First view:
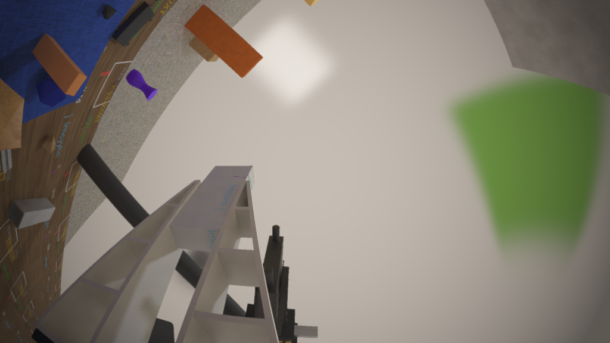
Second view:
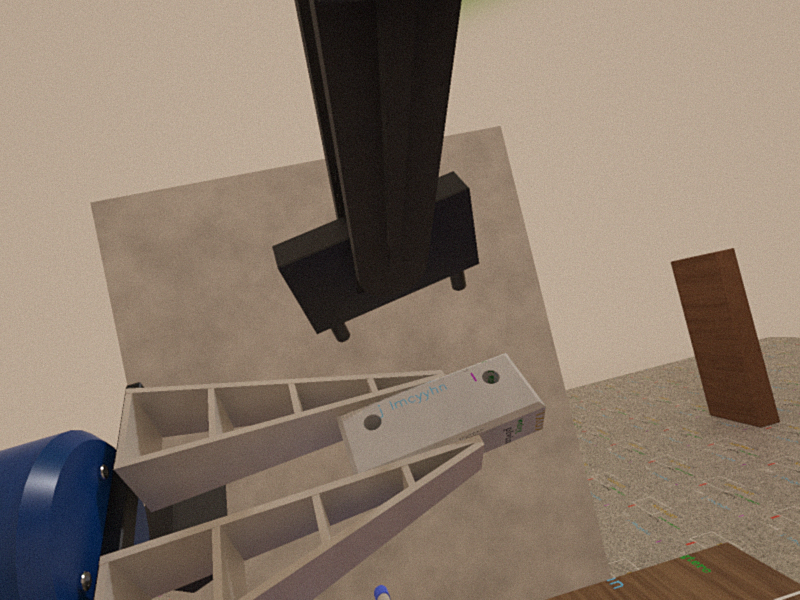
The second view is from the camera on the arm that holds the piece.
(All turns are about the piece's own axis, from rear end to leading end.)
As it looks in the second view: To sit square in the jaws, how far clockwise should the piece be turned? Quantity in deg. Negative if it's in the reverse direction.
0.1
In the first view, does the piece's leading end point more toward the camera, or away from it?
toward
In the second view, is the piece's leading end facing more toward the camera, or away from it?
away
